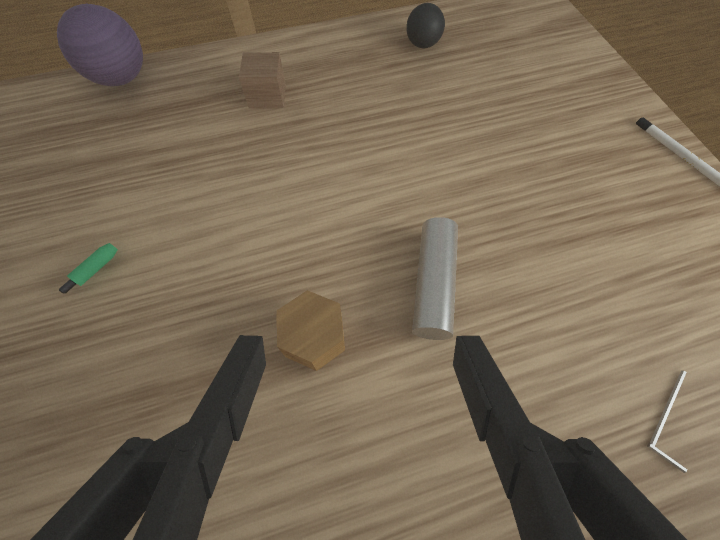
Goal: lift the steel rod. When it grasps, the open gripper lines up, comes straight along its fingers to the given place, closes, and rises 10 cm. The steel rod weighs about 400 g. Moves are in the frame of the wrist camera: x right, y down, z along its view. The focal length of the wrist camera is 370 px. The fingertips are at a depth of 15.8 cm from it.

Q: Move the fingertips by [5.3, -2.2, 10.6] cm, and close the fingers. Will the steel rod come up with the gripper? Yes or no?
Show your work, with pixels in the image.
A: Open fingertips: [377, 287] and [490, 287]
Their height above the table: 1.6 cm
Way in: clear.
The fingers overlap it by 2.6 cm from their tips.
Width at the pads: 2.8 cm
Once gripped, the pads press on it about 10° from head-on.
Weight: about 400 g
Center of mass: [436, 277]
The pads can hold that.
Answer: Yes

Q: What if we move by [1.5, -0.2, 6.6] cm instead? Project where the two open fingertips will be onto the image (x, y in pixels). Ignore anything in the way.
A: [317, 323] and [451, 323]

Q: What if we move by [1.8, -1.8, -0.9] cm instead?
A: [303, 310] and [505, 310]

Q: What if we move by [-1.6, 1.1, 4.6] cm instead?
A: [257, 351] and [404, 351]

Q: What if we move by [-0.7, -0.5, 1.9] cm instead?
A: [260, 330] and [430, 330]

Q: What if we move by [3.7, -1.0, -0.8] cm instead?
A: [351, 329] and [551, 330]

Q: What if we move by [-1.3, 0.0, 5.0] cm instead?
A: [263, 331] and [408, 331]

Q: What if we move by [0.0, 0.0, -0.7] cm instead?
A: [260, 354] and [458, 354]

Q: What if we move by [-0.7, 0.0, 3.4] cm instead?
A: [267, 335] and [423, 336]
